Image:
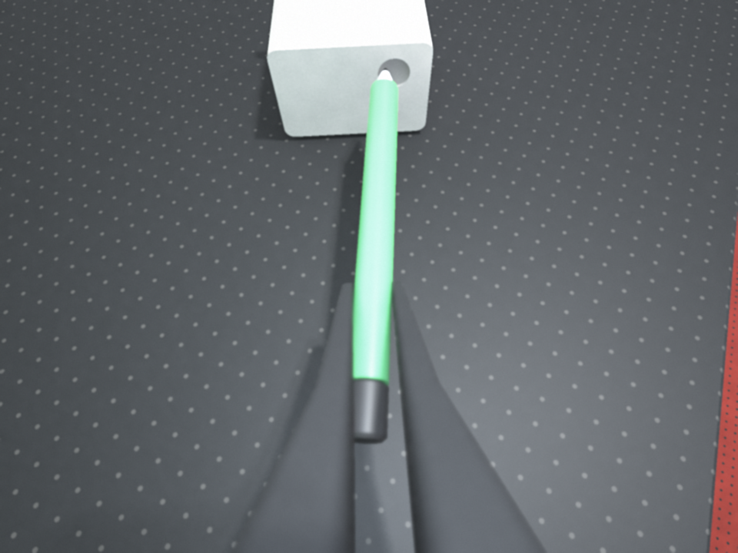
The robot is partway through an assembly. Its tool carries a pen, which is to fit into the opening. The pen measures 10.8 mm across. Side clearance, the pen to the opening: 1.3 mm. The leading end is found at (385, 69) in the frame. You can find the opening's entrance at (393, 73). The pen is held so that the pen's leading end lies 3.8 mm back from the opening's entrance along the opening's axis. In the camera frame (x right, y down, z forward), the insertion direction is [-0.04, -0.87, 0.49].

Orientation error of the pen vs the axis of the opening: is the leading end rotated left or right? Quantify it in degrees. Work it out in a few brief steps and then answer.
Leading end at (385, 69)
50 mm back along its center line: (380, 161)
If it were straight, that would be at (393, 161)
The difference has a component of 13.3 px left
At about 2.91 px/mm, that's 13.3 / 2.91 = 4.6 mm
Its rear end leans asin(4.6 / 50) = 5° that way, so its leading end points right
=> Right, 5°
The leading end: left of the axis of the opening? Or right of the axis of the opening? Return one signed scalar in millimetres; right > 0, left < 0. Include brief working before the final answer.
Leading end at (385, 69), opening at (393, 73)
Gap along the axis ≈ 3.8 mm
Pushed straight in, it lands at (384, 63)
Its miss has a component of 8.1 px left
Scale that way ≈ 2.45 px/mm
Offset = 8.1 / 2.45 = 3.3 mm
=> -3.3
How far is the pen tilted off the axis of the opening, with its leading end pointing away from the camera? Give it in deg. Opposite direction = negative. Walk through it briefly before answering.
Leading end at (385, 69)
50 mm back along its center line: (380, 161)
If it were straight, that would be at (393, 161)
The difference has a component of 1.3 px closer to the camera
At about 2.09 px/mm, that's 1.3 / 2.09 = 0.6 mm
Its rear end leans asin(0.6 / 50) = 1° that way, so its leading end points farther from the camera
=> 1
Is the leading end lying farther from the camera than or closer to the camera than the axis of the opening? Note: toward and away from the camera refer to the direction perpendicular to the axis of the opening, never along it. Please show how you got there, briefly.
Leading end at (385, 69), opening at (393, 73)
Gap along the axis ≈ 3.8 mm
Pushed straight in, it lands at (384, 63)
Its miss has a component of 11.4 px closer to the camera
Scale that way ≈ 2.2 px/mm
Offset = 11.4 / 2.2 = 5.2 mm
=> Closer
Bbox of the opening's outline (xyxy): [378, 58, 410, 87]
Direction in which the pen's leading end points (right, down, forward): [0.05, -0.87, 0.49]
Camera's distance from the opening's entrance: 20.1 cm
